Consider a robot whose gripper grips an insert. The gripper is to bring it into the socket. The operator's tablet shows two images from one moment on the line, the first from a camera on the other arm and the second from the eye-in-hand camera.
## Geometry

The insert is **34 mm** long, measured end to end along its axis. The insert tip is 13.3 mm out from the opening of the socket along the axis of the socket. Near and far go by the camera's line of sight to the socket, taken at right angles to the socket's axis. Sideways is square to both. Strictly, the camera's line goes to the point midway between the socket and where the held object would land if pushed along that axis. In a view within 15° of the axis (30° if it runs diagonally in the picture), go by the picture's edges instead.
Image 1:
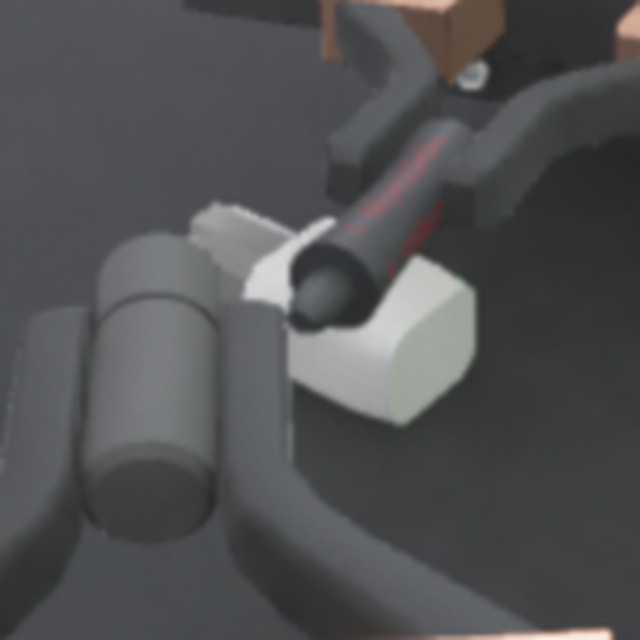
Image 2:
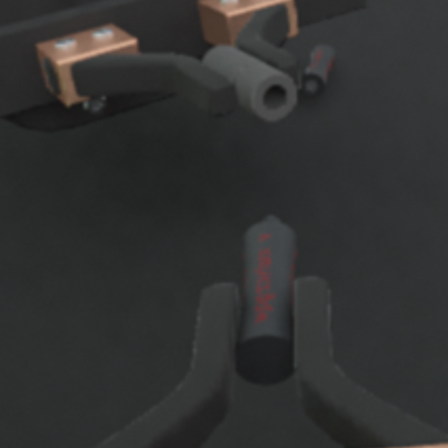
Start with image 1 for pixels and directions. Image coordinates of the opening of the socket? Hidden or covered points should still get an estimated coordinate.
(160, 279)

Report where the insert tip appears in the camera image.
(299, 322)

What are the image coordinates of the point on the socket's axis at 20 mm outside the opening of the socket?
(168, 138)

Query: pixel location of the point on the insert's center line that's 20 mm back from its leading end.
(395, 219)

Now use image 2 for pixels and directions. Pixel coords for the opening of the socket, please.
(275, 98)

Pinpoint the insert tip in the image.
(270, 221)

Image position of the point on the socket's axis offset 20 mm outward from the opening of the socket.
(331, 129)

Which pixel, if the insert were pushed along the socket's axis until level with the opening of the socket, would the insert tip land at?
(237, 195)

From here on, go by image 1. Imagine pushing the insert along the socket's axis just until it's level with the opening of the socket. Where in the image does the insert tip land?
(304, 425)

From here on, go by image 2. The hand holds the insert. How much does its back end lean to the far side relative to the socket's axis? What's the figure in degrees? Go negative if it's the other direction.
-16

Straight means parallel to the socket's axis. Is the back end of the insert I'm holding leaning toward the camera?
Yes.

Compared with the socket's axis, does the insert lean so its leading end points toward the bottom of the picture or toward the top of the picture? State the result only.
up

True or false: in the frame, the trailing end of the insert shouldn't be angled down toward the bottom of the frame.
True
